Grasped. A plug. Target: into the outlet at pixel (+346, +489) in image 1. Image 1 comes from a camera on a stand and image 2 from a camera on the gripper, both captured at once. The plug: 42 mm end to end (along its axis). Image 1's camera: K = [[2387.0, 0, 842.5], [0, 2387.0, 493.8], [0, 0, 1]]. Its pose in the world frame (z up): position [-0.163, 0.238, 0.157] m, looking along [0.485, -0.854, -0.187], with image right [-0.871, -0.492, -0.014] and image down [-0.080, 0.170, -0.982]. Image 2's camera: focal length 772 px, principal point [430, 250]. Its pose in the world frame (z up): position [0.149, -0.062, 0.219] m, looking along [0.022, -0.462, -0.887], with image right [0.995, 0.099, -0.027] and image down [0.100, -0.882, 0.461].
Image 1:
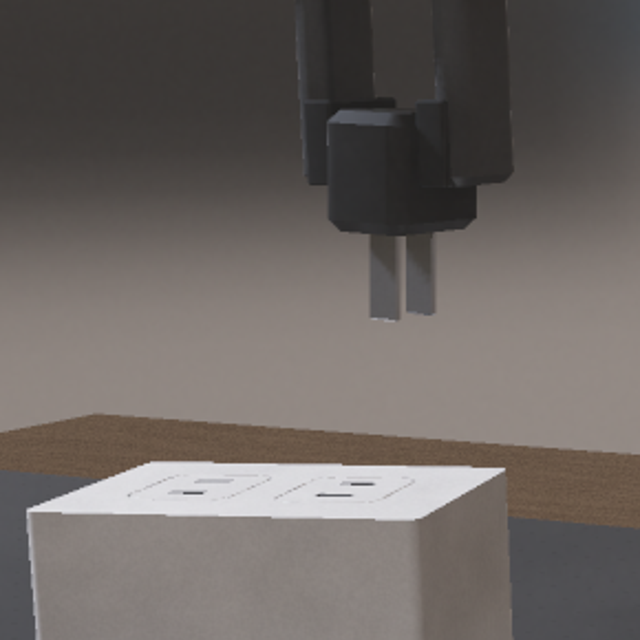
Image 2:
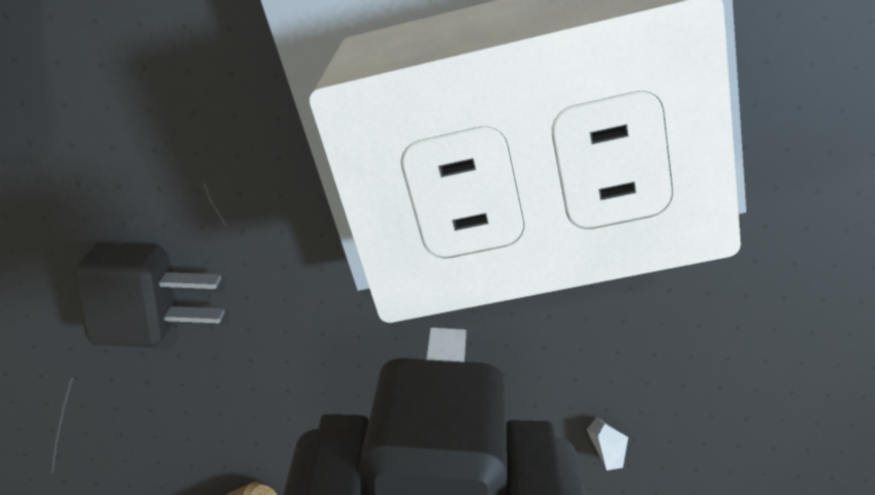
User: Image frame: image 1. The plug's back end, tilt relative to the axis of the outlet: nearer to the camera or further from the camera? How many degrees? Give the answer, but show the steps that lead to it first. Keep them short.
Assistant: If it were straight, the plug would be seen about 84° from end-on
It's seen about 83° from end-on
Its back end leans 84 - 83 = 1° nearer to the camera, so its leading end points further from the camera
Answer: 1° nearer

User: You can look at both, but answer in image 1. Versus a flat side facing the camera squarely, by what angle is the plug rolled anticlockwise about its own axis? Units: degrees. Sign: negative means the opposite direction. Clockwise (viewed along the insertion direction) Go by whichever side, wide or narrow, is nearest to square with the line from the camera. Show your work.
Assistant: Across its leading end, its midline runs from [390, 316] to [416, 318]
Square to the camera, that would run from [387, 317] to [418, 317]
So it's rolled about 35° clockwise
Answer: -35

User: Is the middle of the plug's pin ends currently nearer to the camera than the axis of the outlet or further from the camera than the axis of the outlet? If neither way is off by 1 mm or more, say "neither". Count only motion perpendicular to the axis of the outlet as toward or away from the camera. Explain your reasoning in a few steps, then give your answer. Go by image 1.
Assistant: Image 1: leading end at [403, 317], outlet at [346, 489]
Image 2: leading end at [447, 359], outlet at [463, 195]
Let g be the gap along the axis, d the offset away from image 1's camera, and s the offset to the right in image 1
s ≈ 13.2 mm
In image 1 it looks 34.9 mm out along the axis: 0.98 g + 0.18 d = 34.9
In image 2 it looks 30.1 mm out along the axis: 0.4 g + 0.78 d + 0.49 s = 30.1
Solving: g = 33.2 mm, d = 13.3 mm
Answer: Further

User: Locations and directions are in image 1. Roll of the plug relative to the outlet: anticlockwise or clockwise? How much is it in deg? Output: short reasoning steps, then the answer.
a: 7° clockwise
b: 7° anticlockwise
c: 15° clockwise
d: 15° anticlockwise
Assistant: Across its leading end, its midline runs from [390, 316] to [416, 318]
Matched to the outlet, that would run from [388, 316] to [417, 318]
So it's rolled about 15° clockwise
Answer: c

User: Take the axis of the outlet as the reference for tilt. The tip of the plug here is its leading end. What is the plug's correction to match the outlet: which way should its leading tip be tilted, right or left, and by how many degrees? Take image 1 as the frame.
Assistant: Right, 3 degrees
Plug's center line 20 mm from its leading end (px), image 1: [403, 220]
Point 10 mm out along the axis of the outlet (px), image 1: [343, 440]
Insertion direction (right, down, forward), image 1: [0.01, 0.98, 0.19]
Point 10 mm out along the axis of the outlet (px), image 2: [464, 215]
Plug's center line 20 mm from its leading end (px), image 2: [440, 433]
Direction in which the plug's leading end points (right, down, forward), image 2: [0.08, -0.47, 0.88]
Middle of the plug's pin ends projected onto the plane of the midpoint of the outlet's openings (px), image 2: [448, 272]
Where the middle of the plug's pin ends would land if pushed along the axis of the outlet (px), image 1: [411, 474]
